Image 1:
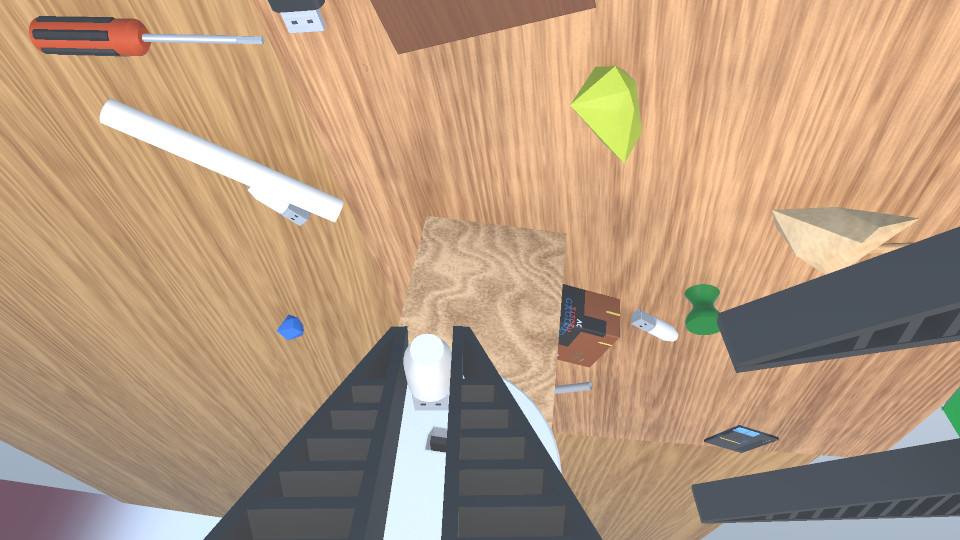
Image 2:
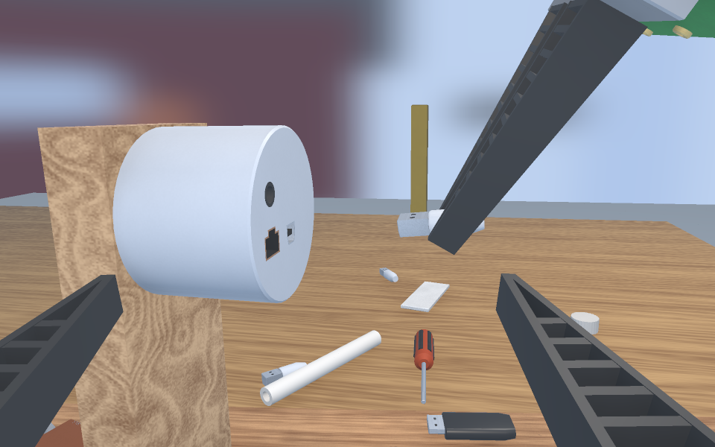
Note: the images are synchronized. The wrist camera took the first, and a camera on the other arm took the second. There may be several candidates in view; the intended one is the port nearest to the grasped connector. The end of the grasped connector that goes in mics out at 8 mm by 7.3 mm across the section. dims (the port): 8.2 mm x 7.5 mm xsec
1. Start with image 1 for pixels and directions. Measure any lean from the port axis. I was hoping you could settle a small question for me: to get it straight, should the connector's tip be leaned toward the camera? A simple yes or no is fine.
Yes
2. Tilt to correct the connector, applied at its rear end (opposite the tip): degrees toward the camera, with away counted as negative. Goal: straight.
-7°
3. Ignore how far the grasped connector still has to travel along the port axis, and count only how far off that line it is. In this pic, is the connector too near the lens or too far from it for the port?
Too near
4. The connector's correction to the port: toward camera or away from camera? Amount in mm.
Away from camera, 4.6 mm.
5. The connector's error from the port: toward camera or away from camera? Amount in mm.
Toward camera, 4.6 mm.
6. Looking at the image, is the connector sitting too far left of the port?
Yes
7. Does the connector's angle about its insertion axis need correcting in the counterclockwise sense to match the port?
No.
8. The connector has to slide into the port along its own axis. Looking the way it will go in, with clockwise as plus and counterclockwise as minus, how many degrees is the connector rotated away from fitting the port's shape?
-9°
